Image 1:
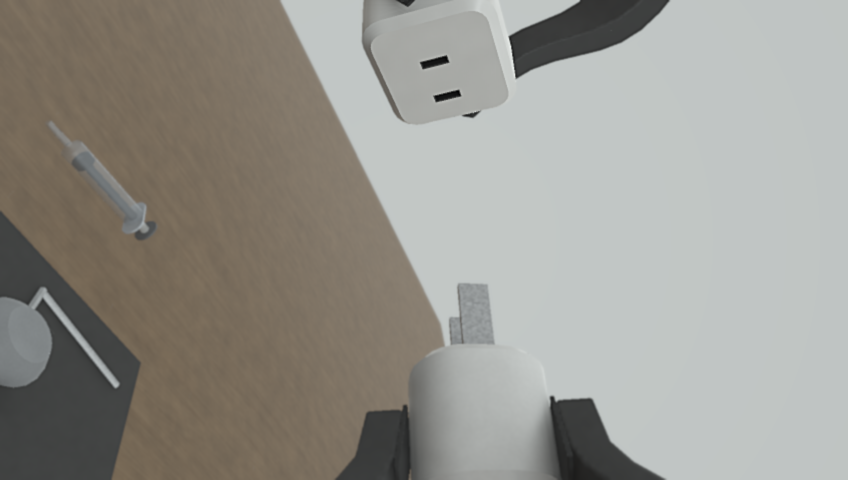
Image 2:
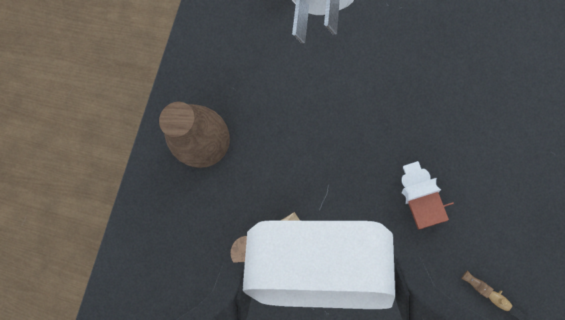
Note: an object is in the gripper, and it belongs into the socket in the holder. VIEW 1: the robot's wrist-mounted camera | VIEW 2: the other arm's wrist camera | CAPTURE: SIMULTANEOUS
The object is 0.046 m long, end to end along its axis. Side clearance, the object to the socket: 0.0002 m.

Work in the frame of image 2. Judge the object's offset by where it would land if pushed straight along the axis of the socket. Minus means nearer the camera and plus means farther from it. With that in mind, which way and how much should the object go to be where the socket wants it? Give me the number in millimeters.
+2.4 mm

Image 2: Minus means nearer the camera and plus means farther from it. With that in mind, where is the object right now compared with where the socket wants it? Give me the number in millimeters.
-2.4 mm

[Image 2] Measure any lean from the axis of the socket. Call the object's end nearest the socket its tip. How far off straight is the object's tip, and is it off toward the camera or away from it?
3°, away from the camera

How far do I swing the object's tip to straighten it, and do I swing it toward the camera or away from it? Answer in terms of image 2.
3°, toward the camera

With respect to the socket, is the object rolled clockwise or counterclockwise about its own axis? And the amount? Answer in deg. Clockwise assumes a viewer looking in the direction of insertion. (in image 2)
clockwise, 24 deg

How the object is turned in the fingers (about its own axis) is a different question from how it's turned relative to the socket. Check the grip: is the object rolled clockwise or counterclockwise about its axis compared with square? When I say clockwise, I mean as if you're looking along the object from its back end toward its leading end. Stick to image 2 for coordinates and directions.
clockwise

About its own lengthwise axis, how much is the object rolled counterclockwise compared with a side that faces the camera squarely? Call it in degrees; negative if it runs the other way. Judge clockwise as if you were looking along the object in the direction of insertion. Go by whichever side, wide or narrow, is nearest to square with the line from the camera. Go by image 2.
-33

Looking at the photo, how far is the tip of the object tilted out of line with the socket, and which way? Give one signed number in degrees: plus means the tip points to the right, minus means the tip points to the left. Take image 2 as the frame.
-3°

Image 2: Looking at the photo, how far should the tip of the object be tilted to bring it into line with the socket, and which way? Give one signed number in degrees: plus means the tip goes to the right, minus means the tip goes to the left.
3°

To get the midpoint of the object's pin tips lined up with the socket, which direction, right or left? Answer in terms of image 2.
right

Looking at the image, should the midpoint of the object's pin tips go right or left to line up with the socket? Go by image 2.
right

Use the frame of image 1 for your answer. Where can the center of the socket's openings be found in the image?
[441, 79]

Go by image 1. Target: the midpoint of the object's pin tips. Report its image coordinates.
[467, 301]

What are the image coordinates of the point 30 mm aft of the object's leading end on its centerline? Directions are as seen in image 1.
[479, 429]

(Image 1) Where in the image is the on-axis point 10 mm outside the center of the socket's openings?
[442, 105]

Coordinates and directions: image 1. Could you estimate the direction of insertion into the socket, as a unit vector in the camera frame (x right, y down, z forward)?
[-0.03, -0.81, 0.58]

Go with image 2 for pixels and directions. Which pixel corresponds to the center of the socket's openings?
[314, 236]

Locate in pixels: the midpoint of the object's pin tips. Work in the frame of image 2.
[314, 34]

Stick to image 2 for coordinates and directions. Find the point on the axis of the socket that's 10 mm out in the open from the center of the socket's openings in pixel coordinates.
[315, 204]

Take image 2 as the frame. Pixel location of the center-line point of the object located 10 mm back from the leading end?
[316, 10]

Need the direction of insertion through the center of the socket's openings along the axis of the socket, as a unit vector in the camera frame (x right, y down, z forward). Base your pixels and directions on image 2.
[-0.05, 0.92, -0.39]

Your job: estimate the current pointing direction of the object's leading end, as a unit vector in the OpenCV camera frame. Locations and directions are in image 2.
[-0.11, 0.93, -0.34]

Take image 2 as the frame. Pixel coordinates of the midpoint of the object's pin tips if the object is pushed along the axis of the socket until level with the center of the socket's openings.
[308, 234]

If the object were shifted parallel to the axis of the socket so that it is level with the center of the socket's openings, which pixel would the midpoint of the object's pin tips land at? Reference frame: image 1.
[452, 81]
